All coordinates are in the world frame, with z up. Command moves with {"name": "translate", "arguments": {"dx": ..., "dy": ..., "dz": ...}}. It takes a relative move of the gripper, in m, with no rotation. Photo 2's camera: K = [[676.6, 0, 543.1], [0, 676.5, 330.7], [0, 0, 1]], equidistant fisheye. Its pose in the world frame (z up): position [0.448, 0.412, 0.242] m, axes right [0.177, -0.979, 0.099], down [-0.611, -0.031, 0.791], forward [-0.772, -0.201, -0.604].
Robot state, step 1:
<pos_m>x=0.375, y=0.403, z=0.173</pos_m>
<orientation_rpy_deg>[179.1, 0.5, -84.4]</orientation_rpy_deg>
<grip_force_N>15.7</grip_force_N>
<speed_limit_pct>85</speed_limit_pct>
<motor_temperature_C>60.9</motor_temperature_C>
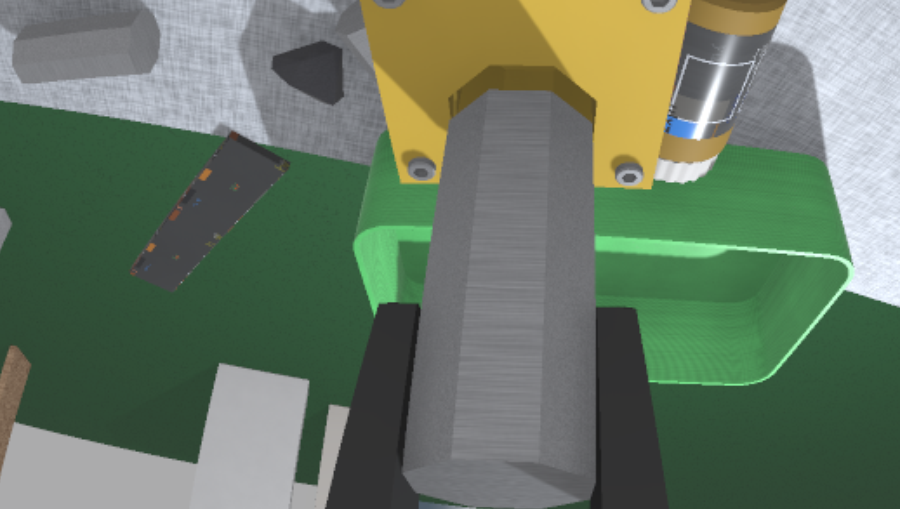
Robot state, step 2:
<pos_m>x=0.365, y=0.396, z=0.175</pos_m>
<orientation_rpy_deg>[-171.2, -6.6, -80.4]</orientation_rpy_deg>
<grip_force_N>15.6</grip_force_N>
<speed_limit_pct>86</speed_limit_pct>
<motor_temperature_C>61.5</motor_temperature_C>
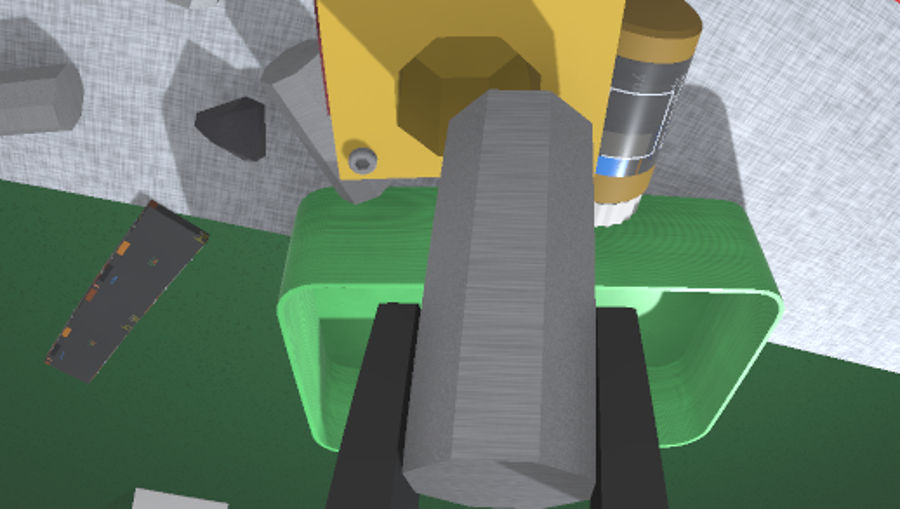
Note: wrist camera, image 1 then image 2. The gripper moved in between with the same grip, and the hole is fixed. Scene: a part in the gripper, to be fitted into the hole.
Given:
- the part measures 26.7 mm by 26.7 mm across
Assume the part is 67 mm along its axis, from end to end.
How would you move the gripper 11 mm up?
{"name": "translate", "arguments": {"dx": 0.000, "dy": 0.000, "dz": 0.011}}
